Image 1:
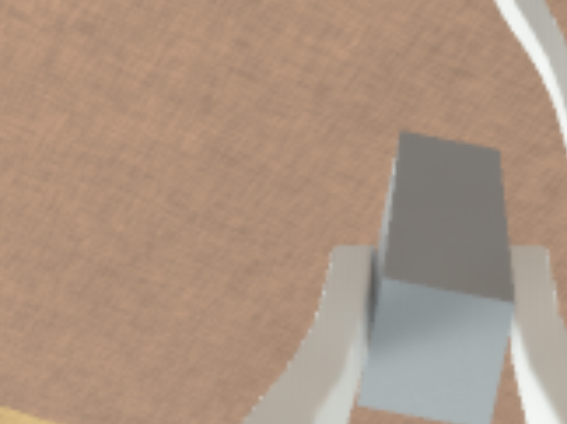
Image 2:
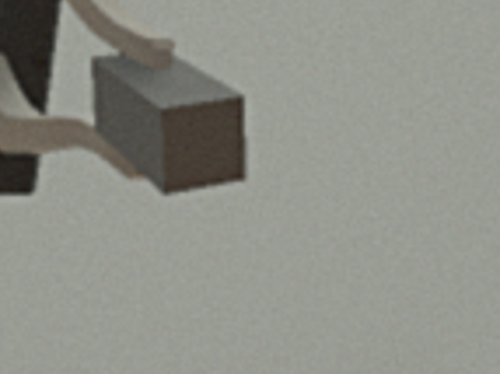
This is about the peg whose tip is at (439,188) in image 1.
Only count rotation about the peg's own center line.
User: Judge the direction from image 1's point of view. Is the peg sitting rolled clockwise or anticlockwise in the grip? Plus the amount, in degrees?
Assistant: Clockwise, 11°

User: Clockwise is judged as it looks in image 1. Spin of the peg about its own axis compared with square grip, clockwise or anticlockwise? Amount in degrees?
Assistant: Clockwise, 11°

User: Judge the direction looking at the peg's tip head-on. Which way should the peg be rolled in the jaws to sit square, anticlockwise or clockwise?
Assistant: Clockwise
